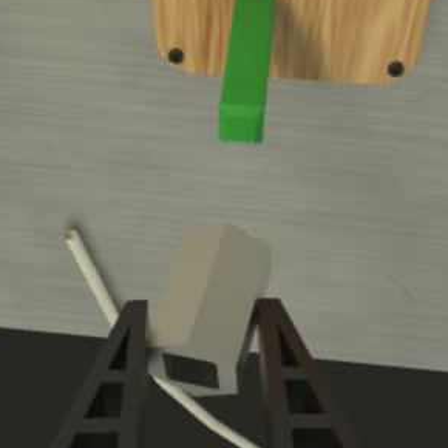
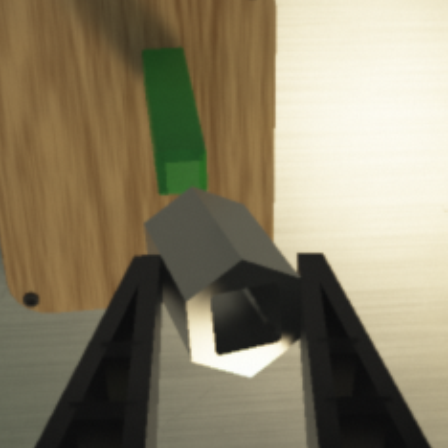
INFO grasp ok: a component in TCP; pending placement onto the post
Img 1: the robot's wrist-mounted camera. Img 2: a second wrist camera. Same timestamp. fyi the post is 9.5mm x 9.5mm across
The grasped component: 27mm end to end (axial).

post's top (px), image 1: (240, 129)
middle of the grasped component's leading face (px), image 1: (229, 252)
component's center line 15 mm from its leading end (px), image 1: (208, 316)
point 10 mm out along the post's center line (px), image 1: (237, 159)
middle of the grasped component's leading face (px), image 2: (196, 239)
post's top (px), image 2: (182, 176)
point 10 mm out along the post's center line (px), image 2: (187, 203)
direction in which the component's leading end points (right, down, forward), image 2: [-0.31, -0.45, 0.84]
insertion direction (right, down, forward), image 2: [-0.15, -0.58, 0.80]
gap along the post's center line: 30.5 mm
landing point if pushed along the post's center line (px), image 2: (180, 149)
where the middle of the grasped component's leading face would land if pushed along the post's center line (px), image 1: (241, 150)
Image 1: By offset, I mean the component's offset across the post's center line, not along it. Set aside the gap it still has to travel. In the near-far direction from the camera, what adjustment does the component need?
Move it nearer the camera.
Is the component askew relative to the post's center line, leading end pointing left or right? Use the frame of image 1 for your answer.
right
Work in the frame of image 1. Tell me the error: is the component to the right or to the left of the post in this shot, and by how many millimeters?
To the right, 0.6 millimeters
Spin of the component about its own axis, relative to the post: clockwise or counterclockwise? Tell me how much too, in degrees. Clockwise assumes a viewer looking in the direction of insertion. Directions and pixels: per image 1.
1.8° counterclockwise
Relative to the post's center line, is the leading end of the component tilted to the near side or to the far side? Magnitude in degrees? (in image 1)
8.0° to the near side
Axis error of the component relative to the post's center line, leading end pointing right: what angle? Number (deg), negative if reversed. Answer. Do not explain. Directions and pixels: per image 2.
-10.5
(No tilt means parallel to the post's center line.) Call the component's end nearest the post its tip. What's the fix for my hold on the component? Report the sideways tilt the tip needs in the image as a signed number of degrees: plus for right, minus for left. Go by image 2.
10.5°
